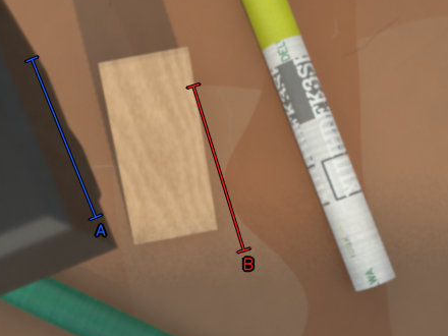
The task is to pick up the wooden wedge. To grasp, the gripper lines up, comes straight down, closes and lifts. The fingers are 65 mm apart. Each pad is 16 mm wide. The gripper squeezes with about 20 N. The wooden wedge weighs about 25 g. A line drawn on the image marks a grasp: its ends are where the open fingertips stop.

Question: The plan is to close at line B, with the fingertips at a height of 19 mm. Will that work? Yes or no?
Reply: No
